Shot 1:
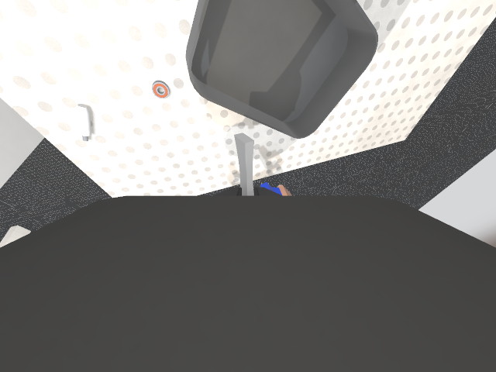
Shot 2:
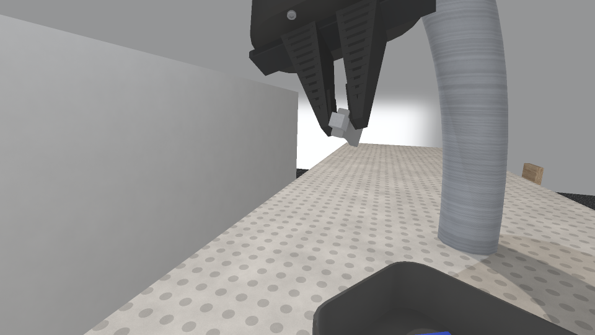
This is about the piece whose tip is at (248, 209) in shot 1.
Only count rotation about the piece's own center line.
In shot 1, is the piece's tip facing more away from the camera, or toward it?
Away
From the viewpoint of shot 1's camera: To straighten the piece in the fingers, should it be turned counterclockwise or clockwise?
Clockwise
